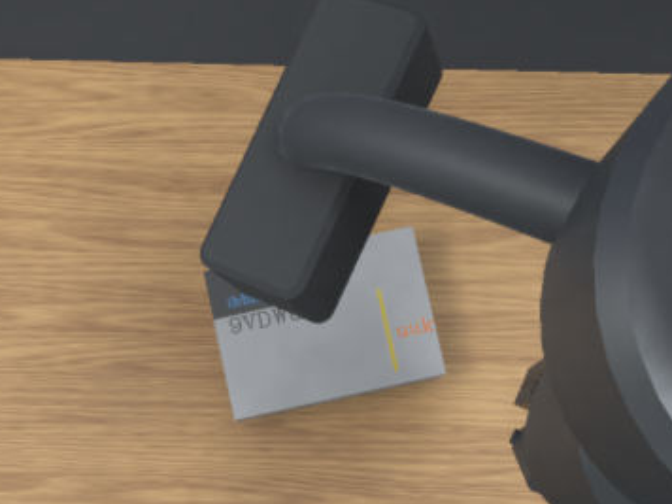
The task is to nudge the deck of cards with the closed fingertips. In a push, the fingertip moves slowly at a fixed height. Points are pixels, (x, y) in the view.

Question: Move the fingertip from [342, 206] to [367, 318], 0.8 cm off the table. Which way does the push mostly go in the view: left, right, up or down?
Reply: down

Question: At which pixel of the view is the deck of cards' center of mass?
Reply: [324, 325]

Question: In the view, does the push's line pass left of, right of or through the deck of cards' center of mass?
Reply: Right of it

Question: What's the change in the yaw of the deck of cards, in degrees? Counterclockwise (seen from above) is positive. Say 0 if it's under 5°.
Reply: -35
